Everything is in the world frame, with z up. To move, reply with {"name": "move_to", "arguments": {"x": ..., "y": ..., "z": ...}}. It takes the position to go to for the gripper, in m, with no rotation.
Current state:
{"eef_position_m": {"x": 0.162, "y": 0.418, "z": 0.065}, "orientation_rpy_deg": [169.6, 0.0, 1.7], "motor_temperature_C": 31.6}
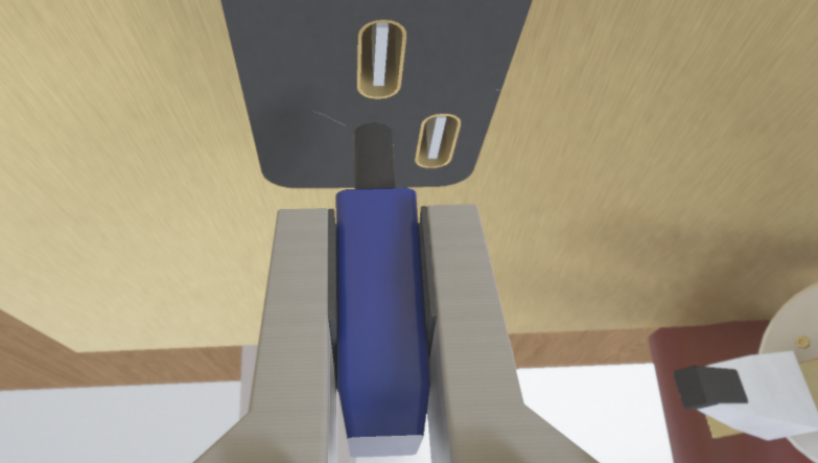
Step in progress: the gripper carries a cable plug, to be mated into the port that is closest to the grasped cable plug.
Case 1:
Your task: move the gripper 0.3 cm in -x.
{"name": "move_to", "arguments": {"x": 0.159, "y": 0.418, "z": 0.065}}
